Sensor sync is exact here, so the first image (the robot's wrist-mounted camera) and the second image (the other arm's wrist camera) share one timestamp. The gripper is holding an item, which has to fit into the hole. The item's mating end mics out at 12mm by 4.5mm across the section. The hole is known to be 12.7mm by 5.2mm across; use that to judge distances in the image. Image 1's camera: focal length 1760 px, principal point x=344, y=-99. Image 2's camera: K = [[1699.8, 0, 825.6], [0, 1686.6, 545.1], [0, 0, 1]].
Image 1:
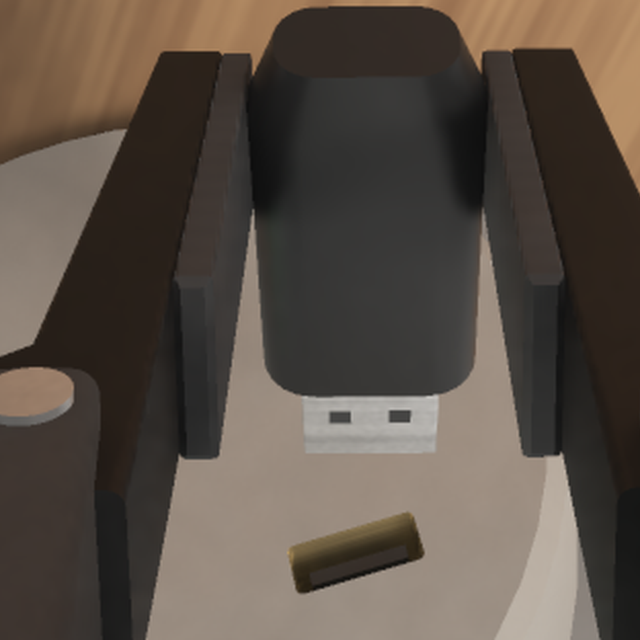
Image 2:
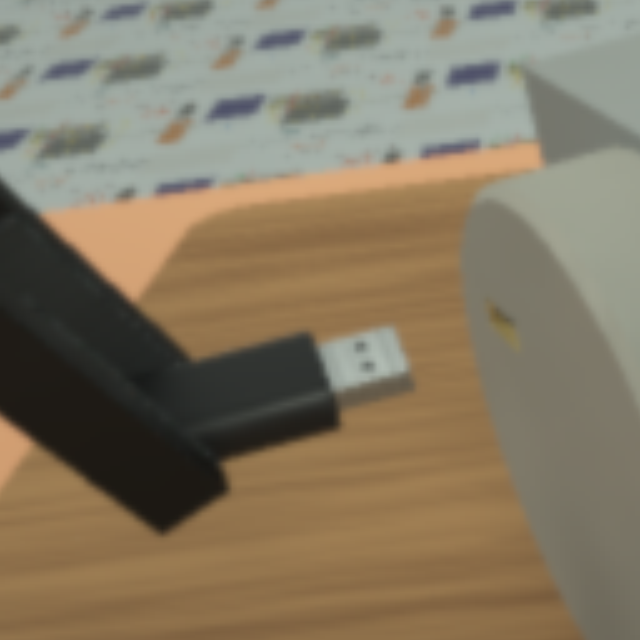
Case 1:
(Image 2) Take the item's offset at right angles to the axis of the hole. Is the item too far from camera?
Yes
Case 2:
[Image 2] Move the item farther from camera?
No
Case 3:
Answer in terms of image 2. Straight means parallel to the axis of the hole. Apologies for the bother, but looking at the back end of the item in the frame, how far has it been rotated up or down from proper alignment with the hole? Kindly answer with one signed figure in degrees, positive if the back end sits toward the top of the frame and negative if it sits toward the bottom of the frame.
+3°
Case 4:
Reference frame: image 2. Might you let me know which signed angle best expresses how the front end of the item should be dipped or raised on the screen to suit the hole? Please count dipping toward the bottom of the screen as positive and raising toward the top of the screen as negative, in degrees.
-3°
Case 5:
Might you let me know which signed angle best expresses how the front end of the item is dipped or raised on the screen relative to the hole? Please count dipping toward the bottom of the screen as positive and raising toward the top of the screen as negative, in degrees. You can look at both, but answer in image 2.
+3°
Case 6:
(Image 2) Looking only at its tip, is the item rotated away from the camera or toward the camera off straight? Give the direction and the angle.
Toward the camera, 7°
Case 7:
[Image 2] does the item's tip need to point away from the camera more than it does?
yes
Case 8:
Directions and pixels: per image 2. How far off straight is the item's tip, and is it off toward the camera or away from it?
7°, toward the camera
